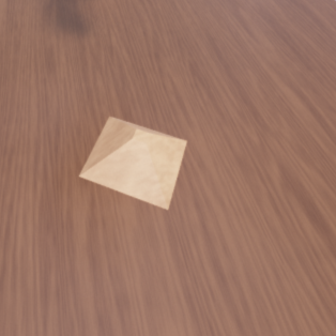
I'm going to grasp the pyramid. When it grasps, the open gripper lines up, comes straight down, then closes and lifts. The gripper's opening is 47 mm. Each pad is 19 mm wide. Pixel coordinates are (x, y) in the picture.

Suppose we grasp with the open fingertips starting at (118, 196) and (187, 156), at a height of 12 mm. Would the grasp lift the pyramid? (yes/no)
no
